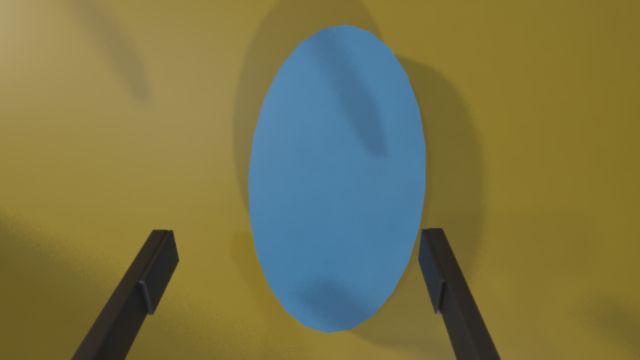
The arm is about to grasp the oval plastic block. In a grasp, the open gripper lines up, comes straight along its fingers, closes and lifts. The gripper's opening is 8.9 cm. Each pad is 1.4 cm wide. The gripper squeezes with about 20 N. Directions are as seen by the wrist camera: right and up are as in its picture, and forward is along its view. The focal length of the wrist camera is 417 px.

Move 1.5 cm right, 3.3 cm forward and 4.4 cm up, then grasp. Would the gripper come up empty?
No

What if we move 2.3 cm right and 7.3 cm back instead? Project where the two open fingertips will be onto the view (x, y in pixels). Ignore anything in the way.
(168, 304) and (632, 302)

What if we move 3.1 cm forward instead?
(200, 234) and (402, 233)
